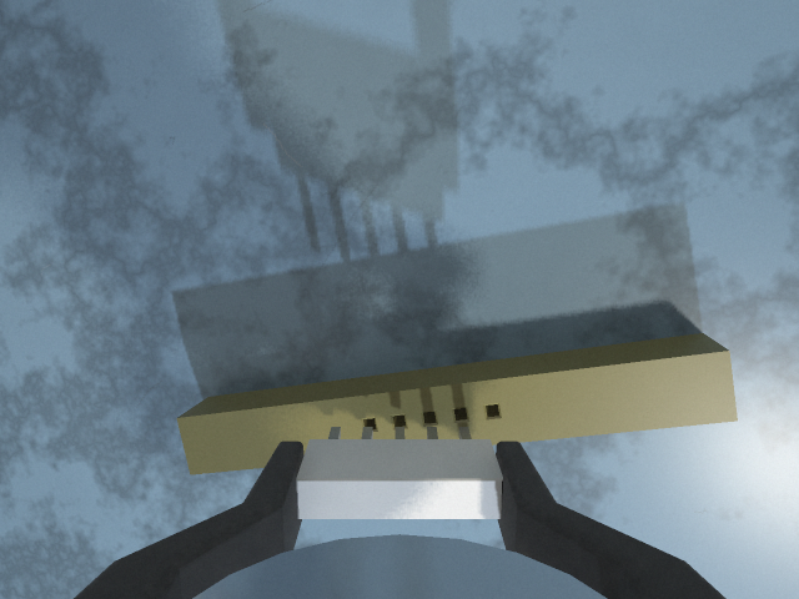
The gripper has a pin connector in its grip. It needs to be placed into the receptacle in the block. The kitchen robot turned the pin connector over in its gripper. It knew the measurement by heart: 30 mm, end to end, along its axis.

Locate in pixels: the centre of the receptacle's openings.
(429, 418)
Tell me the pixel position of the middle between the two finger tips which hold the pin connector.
(399, 476)
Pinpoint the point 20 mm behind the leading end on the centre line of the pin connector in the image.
(399, 473)
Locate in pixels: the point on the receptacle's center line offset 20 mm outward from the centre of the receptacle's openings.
(417, 452)
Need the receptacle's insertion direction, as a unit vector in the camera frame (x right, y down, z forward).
[0.18, -0.15, 0.97]
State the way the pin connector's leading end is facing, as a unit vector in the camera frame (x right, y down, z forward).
[0.00, -0.21, 0.98]
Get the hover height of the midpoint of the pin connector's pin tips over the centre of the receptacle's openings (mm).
3
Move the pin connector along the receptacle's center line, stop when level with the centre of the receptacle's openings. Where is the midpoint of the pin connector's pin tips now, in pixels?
(402, 426)
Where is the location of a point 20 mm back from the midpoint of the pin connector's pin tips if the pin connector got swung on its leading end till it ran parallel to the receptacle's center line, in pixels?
(383, 467)
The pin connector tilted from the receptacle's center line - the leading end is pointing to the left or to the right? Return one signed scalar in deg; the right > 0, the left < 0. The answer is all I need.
-10.7
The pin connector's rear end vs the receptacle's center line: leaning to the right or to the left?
right
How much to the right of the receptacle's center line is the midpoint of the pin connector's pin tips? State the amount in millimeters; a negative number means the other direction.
-6
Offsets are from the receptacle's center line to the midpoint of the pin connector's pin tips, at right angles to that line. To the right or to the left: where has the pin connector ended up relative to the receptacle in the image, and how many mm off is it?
To the left, 6 mm
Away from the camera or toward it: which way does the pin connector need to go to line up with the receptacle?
toward
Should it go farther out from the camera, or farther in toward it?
Farther in toward the camera, 5 mm.
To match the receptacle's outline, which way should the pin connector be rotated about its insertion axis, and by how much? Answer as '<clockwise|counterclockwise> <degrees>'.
counterclockwise 10.9
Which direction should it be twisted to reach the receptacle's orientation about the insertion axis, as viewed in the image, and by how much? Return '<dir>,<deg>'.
counterclockwise,10.9
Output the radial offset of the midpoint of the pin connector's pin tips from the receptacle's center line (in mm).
8
